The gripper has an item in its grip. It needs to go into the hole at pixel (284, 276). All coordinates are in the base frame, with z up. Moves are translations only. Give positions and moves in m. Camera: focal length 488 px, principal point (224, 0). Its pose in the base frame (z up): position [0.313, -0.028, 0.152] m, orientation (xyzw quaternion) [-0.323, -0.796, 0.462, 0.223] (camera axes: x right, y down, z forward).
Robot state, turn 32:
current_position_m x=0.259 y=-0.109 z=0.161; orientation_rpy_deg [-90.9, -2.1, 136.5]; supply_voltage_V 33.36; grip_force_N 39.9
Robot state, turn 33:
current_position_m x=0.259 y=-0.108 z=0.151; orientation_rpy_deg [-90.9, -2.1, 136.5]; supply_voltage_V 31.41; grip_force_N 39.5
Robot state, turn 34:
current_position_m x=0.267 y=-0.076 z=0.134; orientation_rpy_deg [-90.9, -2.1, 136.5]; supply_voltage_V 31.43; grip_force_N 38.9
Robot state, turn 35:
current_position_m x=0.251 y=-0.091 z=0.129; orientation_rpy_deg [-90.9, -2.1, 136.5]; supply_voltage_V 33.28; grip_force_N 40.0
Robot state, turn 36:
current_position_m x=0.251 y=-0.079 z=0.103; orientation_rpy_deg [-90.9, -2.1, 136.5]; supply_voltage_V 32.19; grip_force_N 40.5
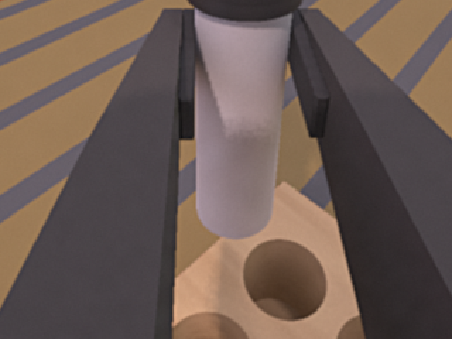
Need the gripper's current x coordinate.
0.251 m
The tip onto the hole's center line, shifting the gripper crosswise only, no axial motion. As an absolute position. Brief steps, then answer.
Now at x=0.251 y=-0.079 z=0.103
Move by x=-0.010 y=0.010 z=0.000
x: 0.251 - 0.010 = 0.241
y: -0.079 + 0.010 = -0.069
z: 0.103 + 0.000 = 0.103
Answer: x=0.241 y=-0.069 z=0.103
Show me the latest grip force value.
40.5 N
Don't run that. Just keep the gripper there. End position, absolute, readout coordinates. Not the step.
x=0.251 y=-0.079 z=0.103
